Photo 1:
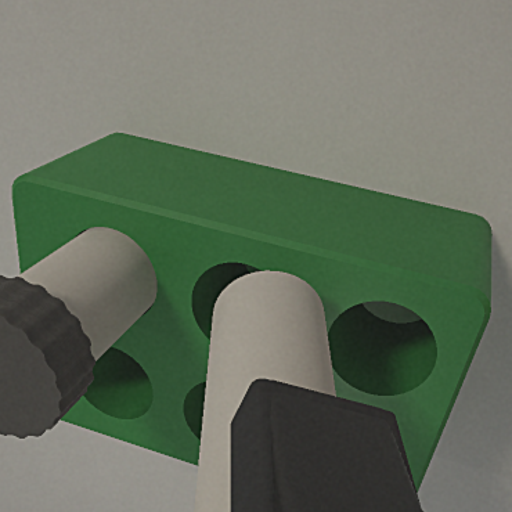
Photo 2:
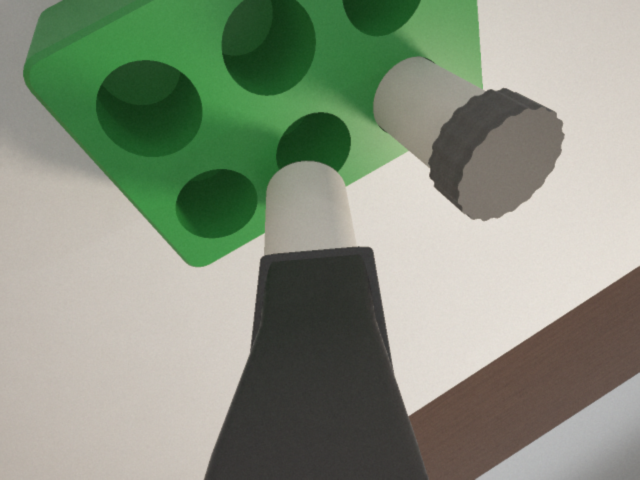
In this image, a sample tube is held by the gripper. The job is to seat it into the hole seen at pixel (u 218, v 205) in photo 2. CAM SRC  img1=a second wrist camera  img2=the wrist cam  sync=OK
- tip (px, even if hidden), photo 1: x=268, y=316
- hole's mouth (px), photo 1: x=380, y=350
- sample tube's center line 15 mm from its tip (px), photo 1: x=269, y=361
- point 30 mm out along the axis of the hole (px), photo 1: x=355, y=434
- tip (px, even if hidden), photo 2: x=306, y=193
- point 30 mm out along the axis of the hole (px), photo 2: x=245, y=271
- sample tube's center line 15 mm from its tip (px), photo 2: x=308, y=226
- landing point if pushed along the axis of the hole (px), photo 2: x=296, y=179
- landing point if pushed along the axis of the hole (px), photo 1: x=279, y=298
